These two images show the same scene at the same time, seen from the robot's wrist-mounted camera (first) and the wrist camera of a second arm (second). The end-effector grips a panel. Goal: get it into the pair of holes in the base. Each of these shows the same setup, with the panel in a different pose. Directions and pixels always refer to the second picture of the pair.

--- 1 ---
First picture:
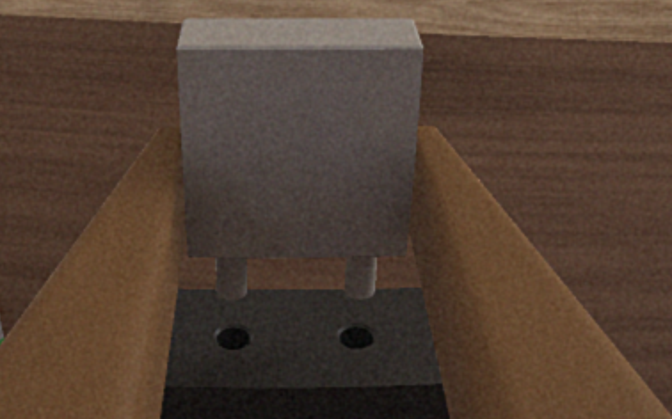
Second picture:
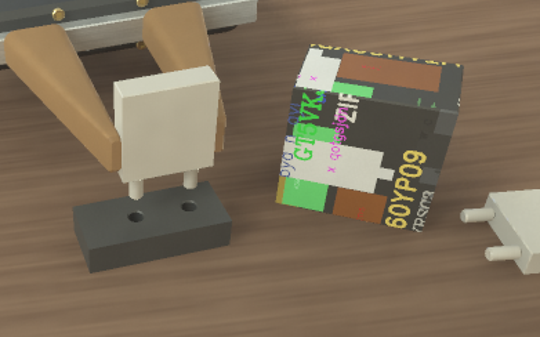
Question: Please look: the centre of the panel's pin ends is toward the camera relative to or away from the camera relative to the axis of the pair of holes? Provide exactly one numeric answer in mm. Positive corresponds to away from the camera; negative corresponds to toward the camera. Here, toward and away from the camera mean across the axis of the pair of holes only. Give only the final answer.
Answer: 0
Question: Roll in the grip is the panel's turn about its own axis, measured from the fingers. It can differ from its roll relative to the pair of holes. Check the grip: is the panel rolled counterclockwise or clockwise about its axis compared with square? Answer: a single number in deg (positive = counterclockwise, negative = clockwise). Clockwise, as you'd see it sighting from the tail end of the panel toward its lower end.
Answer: 0
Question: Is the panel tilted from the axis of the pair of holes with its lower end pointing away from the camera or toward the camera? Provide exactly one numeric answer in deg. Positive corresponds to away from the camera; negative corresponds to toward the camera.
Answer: 0
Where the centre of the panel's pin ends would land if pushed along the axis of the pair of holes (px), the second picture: [162, 211]

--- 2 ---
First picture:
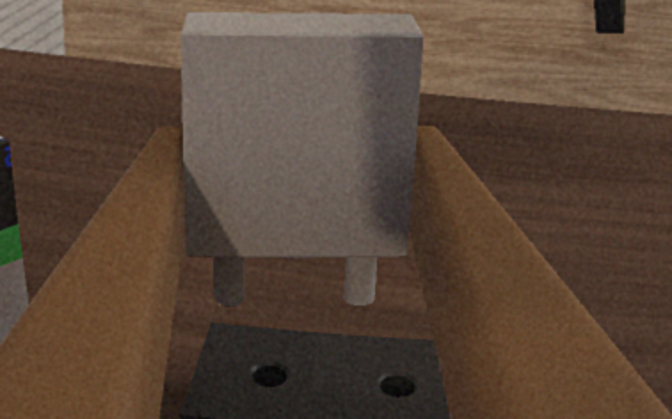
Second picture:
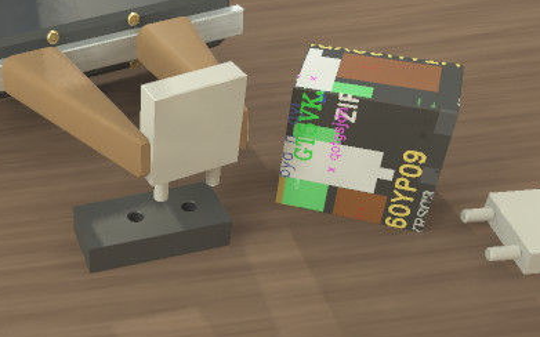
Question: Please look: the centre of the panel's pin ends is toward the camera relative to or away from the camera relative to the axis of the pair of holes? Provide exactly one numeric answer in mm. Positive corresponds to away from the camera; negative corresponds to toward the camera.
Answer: -2
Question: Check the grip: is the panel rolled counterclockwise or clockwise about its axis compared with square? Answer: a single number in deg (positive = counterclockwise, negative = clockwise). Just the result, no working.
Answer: 1
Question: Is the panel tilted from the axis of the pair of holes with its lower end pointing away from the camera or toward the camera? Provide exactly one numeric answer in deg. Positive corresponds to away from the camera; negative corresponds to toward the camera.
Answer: 1
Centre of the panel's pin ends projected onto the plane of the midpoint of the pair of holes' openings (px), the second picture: [185, 215]

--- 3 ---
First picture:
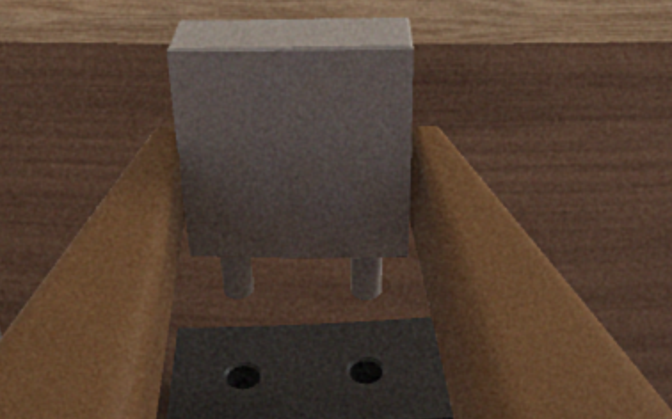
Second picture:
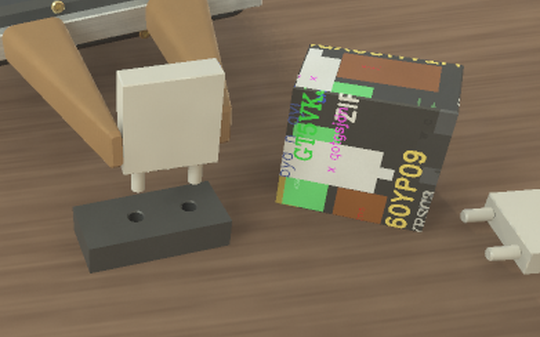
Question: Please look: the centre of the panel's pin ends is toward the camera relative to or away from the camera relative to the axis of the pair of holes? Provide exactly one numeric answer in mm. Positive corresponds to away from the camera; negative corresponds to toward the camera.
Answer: -3
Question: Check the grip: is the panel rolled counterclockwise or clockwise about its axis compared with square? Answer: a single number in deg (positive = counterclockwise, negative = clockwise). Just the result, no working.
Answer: -4
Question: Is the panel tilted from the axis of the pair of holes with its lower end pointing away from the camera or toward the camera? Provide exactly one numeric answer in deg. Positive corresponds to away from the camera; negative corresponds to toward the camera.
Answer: 0
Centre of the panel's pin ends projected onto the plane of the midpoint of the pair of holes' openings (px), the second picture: [165, 217]
